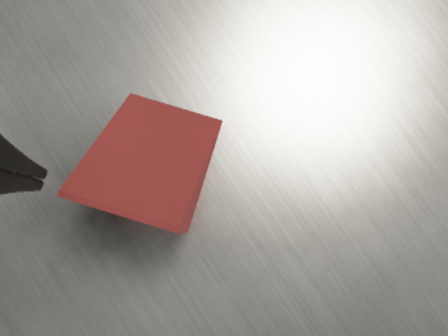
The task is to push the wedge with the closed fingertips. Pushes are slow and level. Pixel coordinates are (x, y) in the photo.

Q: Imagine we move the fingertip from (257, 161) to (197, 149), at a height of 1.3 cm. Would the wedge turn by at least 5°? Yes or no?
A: Yes
